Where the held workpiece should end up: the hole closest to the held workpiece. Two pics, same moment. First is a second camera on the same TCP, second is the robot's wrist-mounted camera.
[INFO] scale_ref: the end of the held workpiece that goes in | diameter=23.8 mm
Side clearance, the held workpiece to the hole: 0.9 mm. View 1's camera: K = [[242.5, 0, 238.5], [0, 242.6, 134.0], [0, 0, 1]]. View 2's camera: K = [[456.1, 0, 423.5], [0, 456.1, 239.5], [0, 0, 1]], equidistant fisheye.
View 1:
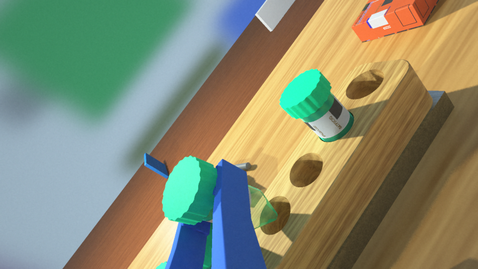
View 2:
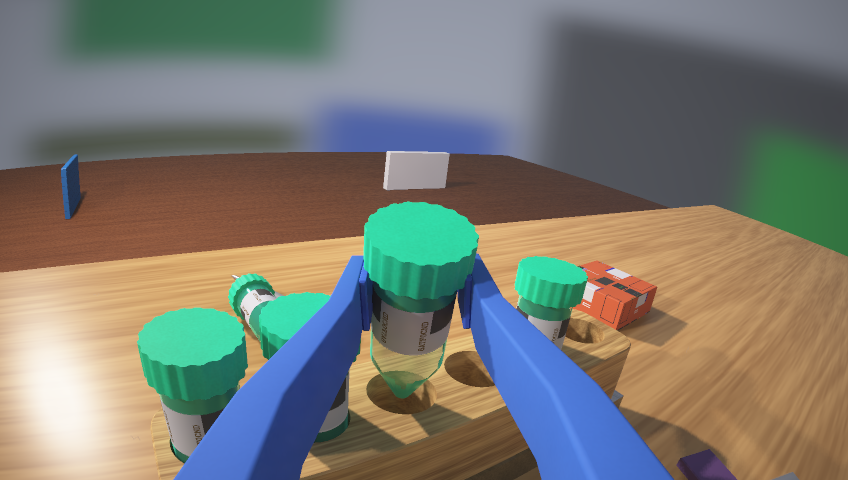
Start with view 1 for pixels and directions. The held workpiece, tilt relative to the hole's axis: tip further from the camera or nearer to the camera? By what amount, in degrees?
Further, 11.5°
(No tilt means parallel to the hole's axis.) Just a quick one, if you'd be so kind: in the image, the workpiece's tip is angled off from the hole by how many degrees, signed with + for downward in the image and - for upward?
-9.9°
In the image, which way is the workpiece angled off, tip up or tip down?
Tip up
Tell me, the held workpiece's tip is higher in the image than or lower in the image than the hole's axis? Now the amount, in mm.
Lower, 0.9 mm
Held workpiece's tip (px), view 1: (273, 215)
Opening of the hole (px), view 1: (274, 214)
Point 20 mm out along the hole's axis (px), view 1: (252, 199)
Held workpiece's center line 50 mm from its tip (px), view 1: (211, 196)
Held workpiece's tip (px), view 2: (401, 391)
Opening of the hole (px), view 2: (401, 391)
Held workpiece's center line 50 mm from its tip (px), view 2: (415, 285)
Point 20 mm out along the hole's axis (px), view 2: (407, 345)
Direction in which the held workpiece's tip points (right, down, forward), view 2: [-0.11, 0.82, 0.56]
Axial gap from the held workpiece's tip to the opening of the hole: 0.9 mm
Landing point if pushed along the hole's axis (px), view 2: (401, 393)
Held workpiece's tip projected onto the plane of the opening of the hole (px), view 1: (274, 216)
